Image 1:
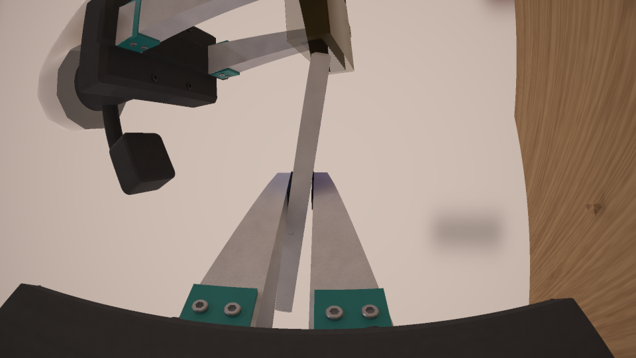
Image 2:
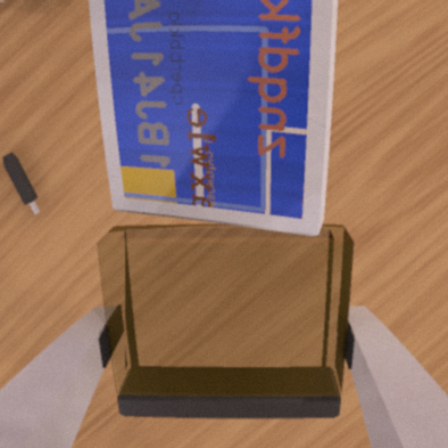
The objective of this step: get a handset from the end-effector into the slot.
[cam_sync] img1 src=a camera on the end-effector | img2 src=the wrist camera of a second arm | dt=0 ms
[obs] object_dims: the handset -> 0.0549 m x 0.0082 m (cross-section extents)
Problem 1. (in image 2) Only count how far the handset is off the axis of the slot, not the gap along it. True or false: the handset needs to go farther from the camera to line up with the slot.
True
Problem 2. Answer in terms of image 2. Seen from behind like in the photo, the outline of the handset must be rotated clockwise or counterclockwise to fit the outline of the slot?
counterclockwise
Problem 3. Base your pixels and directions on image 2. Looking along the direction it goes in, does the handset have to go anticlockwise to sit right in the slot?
Yes
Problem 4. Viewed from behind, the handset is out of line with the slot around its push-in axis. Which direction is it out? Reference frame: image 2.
Clockwise
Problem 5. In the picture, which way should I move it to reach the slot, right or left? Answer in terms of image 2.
right
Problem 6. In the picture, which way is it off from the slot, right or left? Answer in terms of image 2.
left
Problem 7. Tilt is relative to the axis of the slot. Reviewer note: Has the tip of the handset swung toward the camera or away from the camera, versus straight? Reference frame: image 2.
The tip has swung 14° away from the camera.
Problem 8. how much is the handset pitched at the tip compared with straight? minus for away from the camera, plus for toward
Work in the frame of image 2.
-14°
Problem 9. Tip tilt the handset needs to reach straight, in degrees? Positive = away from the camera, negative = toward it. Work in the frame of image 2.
-14°
